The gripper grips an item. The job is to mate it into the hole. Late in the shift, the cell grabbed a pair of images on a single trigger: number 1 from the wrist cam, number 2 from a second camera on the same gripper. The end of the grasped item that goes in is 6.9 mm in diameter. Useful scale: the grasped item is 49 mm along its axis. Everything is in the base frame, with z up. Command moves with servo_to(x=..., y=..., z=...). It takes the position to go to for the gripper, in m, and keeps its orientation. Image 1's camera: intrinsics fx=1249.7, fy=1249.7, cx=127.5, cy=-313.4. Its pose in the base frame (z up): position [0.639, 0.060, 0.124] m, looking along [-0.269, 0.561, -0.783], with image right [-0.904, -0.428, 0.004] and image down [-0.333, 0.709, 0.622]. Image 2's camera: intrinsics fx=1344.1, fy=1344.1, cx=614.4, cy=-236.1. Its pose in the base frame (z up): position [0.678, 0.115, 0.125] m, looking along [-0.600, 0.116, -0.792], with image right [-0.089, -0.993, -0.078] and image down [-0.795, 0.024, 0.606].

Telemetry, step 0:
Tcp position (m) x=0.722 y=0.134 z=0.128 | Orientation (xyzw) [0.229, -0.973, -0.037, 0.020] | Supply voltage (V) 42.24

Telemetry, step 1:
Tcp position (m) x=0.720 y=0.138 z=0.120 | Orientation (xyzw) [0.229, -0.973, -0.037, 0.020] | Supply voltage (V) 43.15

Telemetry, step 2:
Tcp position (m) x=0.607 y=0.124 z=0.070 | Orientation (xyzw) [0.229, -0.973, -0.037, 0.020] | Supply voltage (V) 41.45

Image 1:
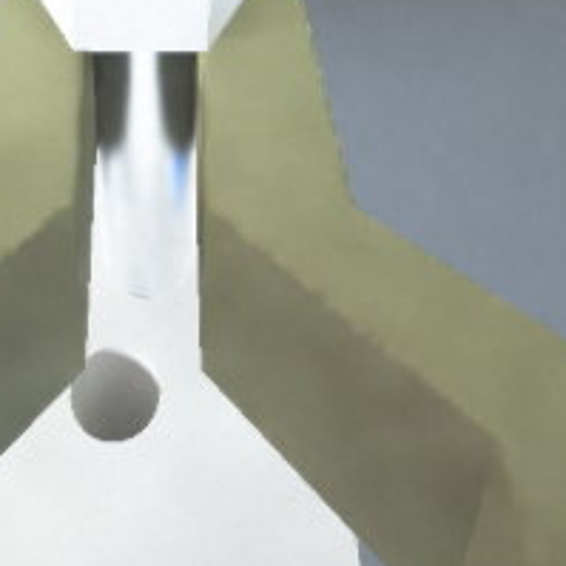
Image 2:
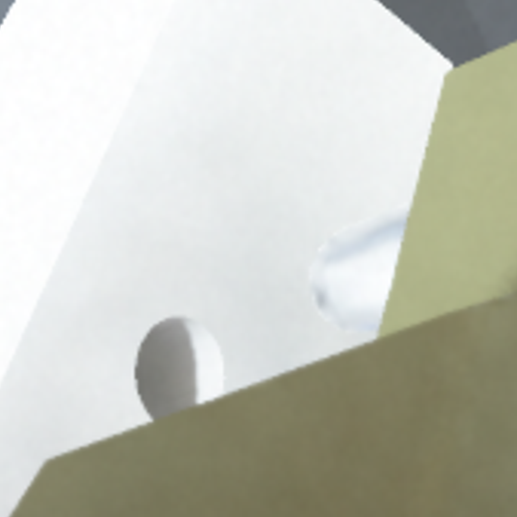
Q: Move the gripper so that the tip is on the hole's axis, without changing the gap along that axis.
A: servo_to(x=0.610, y=0.126, z=0.075)

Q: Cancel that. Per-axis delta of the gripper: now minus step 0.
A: x=-0.115 y=-0.010 z=-0.058
